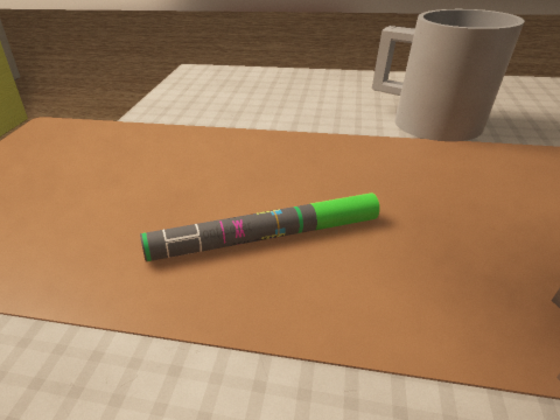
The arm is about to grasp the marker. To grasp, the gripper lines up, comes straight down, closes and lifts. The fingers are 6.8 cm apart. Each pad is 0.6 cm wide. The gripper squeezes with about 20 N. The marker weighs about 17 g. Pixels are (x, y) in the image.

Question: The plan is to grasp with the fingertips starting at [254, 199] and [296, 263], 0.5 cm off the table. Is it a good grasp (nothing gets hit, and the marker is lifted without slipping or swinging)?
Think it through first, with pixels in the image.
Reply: Way in: clear.
The fingers overlap it by 1.2 cm from their tips.
Width at the pads: 1.5 cm
Once gripped, the pads press on it head-on.
Weight: about 17 g
Center of mass: [264, 225], 0.6 cm horizontally from the middle of where it's gripped
The pads can hold that.
Answer: Yes.
